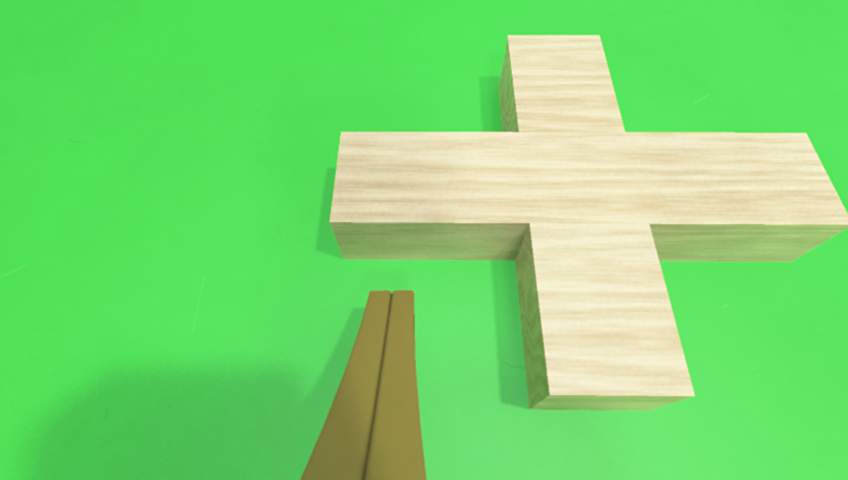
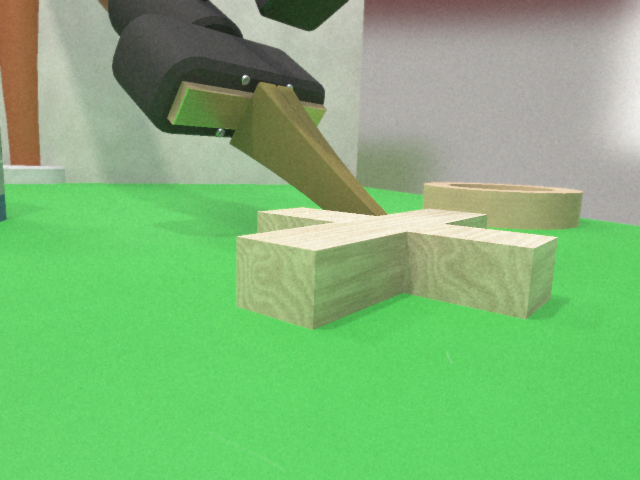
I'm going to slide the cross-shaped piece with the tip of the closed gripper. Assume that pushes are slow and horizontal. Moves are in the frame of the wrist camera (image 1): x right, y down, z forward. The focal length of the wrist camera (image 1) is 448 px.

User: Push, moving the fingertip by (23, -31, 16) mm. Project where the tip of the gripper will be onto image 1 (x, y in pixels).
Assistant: (480, 193)

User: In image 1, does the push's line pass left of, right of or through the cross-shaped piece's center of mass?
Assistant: Left of it

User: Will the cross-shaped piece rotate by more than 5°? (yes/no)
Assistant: yes
